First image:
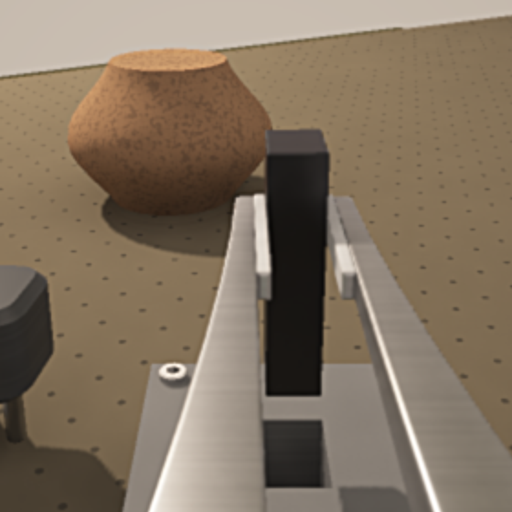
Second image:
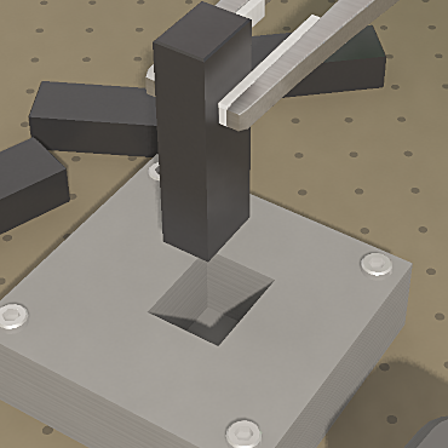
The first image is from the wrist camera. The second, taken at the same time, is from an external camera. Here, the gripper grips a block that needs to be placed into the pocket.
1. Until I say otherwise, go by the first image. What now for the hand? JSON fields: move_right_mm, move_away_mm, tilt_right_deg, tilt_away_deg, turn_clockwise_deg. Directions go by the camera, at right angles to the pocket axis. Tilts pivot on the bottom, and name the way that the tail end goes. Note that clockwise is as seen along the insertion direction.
{"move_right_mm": -0.9, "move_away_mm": -0.1, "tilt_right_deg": 0, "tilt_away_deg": 0, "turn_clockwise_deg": 0}

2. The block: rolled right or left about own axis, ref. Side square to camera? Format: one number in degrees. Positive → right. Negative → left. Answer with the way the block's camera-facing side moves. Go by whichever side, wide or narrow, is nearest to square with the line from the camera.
+4
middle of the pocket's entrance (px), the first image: (284, 451)
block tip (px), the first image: (291, 375)
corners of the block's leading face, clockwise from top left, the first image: (263, 355), (314, 355), (321, 397), (265, 397)
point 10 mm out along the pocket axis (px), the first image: (285, 408)
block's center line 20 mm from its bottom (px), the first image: (293, 280)
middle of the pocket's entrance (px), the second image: (212, 295)
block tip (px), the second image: (206, 230)
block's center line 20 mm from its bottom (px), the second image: (205, 149)
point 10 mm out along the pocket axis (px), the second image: (211, 260)
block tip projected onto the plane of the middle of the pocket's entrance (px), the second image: (208, 294)
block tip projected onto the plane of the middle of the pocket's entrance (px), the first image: (289, 451)
